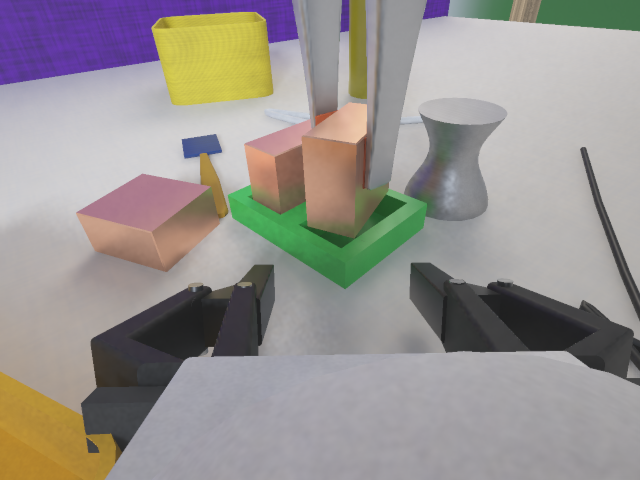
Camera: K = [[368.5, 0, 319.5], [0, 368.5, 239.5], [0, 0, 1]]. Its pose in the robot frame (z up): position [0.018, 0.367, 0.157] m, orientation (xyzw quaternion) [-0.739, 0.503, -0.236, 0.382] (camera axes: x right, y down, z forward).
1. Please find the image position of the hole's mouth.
[354, 213]
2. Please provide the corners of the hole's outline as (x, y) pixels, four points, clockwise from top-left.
[298, 224], [365, 186], [407, 203], [341, 248]
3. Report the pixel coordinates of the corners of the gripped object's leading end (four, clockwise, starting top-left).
[348, 183], [387, 191], [353, 238], [309, 226]
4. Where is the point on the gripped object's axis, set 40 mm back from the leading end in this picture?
[351, 135]
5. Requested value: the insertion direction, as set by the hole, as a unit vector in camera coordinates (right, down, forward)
[0.04, 0.80, 0.60]
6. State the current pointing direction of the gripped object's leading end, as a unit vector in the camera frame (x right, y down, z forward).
[0.04, 0.80, 0.60]
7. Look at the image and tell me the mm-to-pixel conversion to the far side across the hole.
1.0
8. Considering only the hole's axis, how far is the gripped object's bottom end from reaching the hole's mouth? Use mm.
1.1 mm
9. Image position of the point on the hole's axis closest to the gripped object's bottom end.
[354, 211]
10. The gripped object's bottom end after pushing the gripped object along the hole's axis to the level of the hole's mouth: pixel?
[350, 209]
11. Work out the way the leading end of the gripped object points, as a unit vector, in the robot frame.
[0.00, 0.00, -1.00]
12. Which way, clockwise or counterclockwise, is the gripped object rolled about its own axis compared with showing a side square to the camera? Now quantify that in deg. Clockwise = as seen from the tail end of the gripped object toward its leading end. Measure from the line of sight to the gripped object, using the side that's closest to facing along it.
clockwise, 23°
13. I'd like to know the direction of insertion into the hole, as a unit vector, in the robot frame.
[0.00, 0.00, -1.00]
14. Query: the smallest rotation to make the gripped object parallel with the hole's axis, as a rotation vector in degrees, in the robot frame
[0, 0, 0]
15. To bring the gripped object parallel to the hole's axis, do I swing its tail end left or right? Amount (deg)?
0°
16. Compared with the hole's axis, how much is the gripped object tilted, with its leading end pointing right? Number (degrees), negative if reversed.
0
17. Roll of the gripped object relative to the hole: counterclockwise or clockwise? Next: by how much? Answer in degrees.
counterclockwise, 17°
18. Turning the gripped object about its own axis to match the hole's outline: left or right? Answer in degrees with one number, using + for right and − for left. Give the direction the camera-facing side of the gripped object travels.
-17
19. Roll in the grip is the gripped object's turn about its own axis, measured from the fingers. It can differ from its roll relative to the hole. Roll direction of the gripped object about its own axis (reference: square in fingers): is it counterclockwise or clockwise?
counterclockwise
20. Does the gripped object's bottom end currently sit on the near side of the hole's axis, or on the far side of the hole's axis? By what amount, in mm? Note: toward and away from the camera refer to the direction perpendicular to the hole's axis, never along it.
far side, 3.6 mm
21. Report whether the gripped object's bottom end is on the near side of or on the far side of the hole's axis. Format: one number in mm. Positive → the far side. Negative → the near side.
+3.6
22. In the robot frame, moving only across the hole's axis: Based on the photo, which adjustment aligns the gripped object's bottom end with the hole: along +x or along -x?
-x
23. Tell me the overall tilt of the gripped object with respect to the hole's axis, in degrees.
0°
